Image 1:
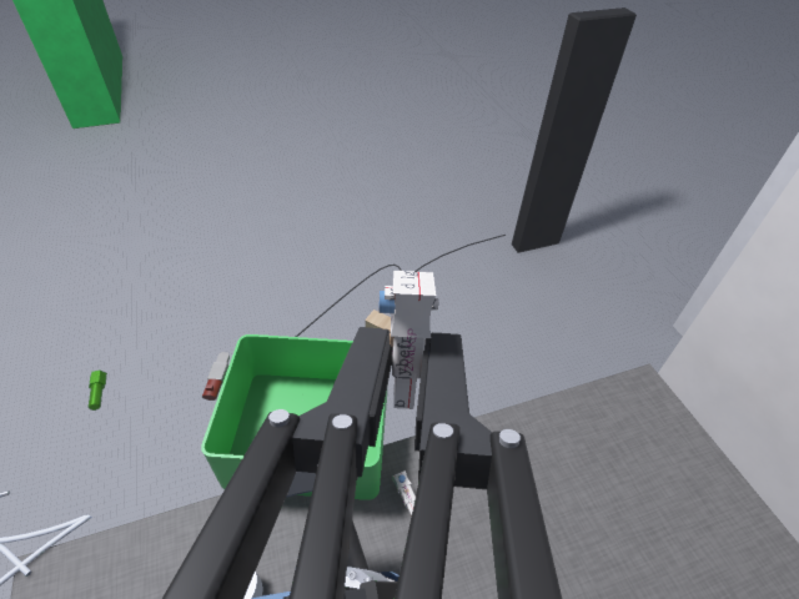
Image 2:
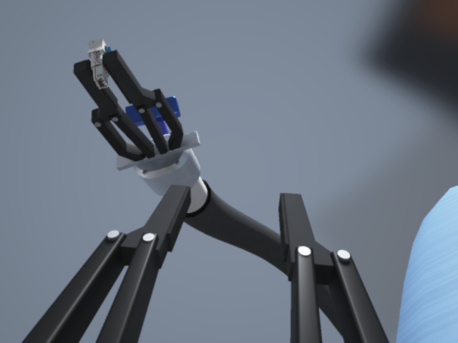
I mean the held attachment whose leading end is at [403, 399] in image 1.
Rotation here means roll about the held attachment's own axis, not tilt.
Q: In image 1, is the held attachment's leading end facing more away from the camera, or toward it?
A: away

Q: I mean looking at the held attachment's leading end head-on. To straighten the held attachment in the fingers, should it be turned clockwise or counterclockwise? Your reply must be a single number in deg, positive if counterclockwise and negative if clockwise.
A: 6

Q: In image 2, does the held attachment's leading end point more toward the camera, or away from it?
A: toward

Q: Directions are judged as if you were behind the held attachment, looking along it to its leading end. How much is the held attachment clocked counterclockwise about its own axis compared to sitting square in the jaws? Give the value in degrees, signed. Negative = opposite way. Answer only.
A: 6
